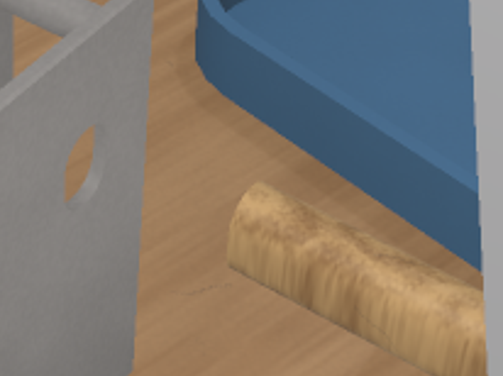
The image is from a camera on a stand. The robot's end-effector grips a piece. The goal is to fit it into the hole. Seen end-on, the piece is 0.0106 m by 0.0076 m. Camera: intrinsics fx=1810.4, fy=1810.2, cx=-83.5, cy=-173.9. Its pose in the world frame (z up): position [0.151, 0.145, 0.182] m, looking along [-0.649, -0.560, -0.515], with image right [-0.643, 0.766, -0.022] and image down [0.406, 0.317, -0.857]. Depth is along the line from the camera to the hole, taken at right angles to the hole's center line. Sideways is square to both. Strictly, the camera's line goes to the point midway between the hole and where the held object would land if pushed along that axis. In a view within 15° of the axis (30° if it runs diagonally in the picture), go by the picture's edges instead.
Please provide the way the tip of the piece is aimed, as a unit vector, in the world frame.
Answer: [-0.01, -1.00, 0.00]

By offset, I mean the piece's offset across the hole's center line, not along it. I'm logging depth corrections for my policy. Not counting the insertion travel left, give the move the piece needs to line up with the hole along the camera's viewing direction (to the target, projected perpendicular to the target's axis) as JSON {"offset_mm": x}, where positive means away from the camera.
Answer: {"offset_mm": -3.6}

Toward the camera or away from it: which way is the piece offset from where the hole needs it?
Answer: Away

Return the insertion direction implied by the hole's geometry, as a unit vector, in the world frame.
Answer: [0.00, -1.00, 0.00]

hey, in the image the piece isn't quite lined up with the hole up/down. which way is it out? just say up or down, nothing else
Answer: up

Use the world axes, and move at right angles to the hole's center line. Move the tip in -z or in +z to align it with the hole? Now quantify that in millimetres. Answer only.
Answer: +z, 1.0 mm

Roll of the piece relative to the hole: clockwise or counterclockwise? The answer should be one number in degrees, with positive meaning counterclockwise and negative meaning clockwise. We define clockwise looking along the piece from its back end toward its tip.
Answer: -0.4

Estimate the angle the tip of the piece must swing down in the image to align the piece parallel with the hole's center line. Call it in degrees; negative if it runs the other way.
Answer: 0.4

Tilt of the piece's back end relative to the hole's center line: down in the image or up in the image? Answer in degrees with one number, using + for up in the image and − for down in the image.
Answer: -0.4

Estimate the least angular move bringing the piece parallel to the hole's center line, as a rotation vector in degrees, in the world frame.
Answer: [0, 0, 0]

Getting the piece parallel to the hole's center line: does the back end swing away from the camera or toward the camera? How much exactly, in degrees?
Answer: Away, 0.3°
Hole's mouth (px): (85,167)
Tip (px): (246,225)
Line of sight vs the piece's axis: 70.0°
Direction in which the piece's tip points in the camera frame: [-0.76, -0.32, 0.57]
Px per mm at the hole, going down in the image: 9.2

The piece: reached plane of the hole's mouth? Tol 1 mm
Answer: No
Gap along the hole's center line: 17.9 mm
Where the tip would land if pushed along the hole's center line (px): (107,154)
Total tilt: 0.5°
